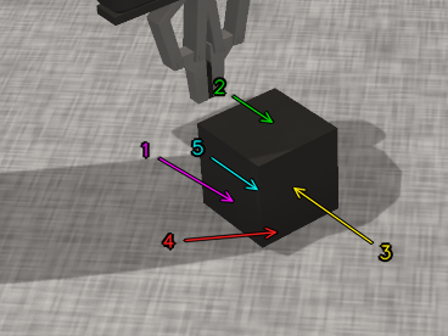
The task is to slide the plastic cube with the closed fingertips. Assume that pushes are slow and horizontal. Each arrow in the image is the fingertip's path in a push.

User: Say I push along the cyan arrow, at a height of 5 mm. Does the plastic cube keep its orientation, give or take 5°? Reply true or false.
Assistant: true
